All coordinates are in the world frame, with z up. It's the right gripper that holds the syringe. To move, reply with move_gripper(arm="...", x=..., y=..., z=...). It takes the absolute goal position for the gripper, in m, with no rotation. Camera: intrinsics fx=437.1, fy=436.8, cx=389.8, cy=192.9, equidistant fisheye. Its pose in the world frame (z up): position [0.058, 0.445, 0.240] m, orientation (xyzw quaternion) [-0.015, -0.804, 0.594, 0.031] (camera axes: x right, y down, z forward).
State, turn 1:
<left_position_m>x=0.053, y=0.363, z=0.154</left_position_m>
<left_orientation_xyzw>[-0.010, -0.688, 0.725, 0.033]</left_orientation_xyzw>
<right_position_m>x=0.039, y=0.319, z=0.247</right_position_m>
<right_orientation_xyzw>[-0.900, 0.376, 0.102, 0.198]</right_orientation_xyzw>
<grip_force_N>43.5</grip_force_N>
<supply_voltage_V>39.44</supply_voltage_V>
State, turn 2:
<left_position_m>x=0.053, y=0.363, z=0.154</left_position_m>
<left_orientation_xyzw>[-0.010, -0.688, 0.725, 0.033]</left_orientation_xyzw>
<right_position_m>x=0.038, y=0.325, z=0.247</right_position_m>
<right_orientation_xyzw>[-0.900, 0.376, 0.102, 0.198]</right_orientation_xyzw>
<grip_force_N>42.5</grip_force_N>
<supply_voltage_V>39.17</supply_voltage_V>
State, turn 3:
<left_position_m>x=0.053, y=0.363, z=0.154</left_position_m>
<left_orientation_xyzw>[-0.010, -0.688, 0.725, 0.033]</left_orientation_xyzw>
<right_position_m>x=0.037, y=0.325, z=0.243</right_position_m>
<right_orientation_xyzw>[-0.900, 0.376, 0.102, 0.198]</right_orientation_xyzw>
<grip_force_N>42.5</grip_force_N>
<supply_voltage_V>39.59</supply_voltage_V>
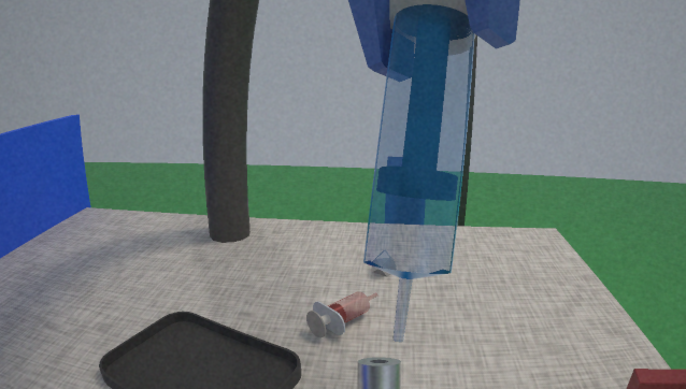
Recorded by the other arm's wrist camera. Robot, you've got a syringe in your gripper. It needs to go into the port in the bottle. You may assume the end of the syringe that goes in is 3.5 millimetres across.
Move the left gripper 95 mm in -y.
move_gripper(arm="left", x=0.053, y=0.268, z=0.154)
